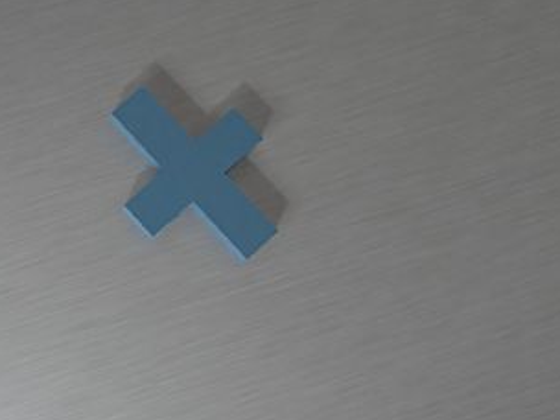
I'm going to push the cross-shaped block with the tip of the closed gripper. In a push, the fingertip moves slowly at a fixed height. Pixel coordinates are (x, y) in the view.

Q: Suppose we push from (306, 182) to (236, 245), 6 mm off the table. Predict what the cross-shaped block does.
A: It slides, and turns clockwise by about 25° (seen from above).
